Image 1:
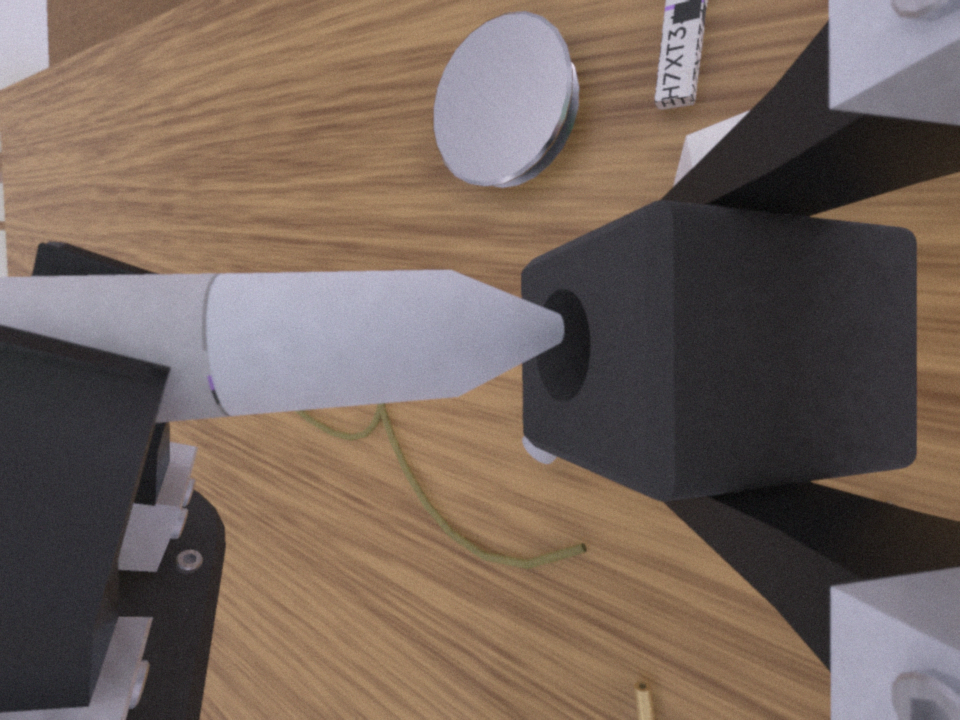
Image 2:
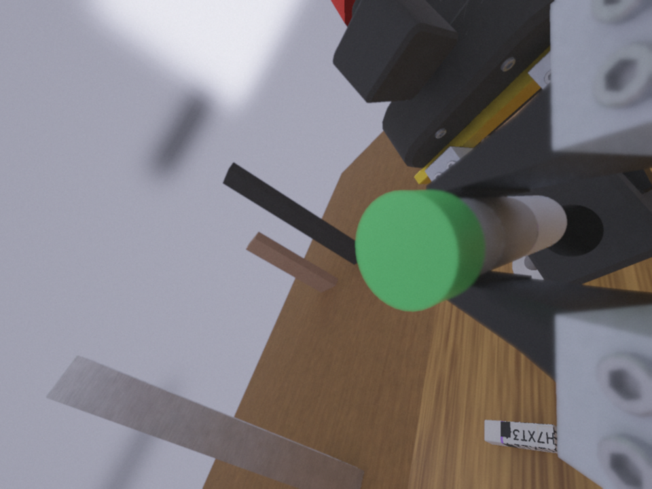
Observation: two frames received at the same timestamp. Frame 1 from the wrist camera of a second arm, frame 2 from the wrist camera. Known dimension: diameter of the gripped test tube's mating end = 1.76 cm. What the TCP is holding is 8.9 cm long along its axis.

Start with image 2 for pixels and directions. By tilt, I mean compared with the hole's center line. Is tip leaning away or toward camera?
away

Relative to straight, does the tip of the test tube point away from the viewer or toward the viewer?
away

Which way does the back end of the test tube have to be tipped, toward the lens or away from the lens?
Away from the lens

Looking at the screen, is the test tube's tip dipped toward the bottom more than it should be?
No

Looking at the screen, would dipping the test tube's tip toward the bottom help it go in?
Yes

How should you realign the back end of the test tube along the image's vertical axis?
Tilt it up

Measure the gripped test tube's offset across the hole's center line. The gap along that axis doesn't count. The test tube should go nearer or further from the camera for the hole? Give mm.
Nearer, 5.0 mm.

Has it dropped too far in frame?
No

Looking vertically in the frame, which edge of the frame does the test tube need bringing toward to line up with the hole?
The bottom edge

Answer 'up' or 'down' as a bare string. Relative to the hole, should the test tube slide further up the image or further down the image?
down
